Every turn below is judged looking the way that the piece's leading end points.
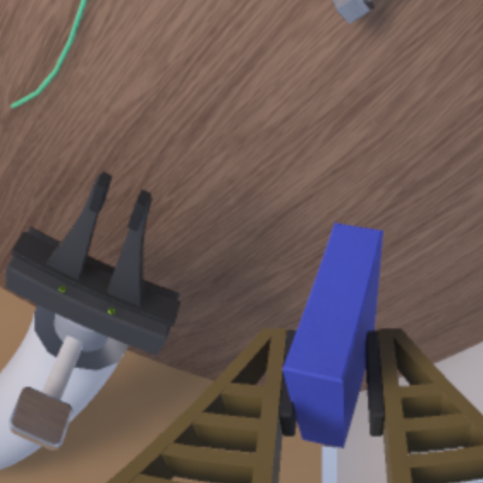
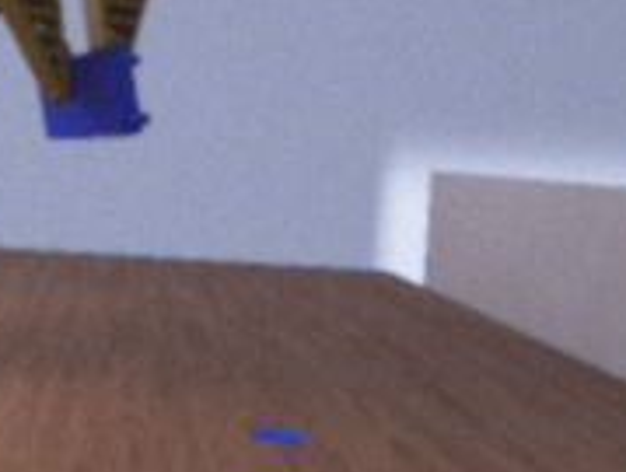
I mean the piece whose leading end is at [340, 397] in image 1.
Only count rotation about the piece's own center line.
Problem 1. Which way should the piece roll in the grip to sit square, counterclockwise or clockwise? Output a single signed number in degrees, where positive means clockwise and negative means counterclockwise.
-14
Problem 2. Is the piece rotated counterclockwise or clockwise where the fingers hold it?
Clockwise
